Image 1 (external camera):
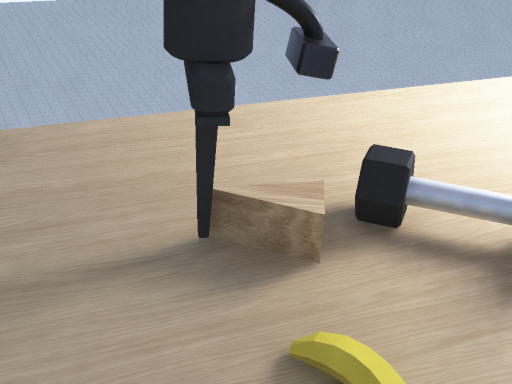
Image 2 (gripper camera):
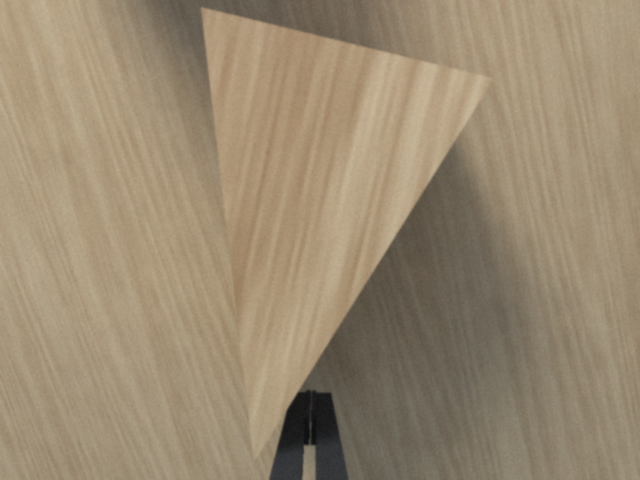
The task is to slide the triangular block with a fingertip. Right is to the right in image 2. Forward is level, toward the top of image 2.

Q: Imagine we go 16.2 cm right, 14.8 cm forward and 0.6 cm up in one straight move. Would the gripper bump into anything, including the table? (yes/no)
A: no
